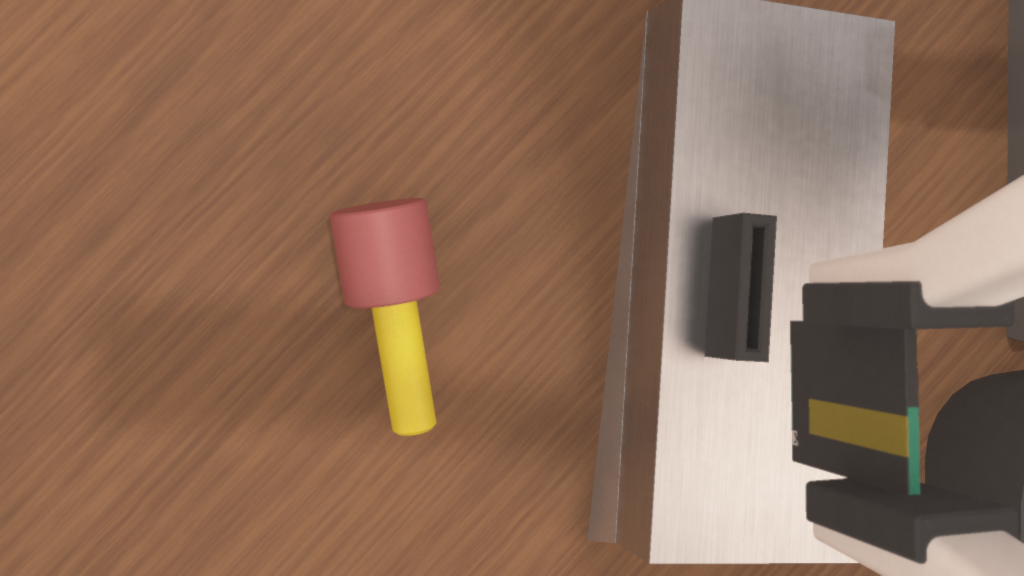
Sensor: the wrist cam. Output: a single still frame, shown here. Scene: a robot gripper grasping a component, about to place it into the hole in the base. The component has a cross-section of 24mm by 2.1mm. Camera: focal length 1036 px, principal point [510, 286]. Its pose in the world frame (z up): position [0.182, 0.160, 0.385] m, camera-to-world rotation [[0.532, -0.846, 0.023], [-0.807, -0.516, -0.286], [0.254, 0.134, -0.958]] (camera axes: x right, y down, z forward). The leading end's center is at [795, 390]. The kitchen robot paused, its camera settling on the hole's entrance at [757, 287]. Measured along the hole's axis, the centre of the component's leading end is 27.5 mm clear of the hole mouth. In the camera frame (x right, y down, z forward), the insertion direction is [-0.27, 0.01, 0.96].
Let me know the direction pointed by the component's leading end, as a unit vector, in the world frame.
[-0.12, -0.08, -0.99]
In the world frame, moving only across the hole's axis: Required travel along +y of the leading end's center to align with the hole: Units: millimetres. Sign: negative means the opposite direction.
2.5
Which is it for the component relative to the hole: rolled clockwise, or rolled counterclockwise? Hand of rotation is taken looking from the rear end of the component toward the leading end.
Counterclockwise
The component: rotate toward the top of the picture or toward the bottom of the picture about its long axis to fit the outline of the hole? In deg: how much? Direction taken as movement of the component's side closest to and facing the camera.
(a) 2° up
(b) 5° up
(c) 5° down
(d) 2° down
b
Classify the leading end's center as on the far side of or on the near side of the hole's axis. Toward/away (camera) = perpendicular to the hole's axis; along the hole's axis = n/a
Near side
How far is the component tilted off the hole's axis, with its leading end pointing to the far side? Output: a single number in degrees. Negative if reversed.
1
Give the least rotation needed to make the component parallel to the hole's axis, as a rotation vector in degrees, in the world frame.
[1, 0, 0]
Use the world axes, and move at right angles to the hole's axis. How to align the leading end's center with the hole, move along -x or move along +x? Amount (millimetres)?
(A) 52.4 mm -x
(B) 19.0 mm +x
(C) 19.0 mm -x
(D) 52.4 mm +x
B
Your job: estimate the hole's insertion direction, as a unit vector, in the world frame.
[-0.13, -0.07, -0.99]
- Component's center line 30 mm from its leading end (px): [904, 409]
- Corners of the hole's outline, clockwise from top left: [754, 225], [766, 226], [759, 349], [747, 349]
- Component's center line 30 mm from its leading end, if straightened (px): [907, 409]
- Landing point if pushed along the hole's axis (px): [721, 378]
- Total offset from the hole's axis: 19.4 mm
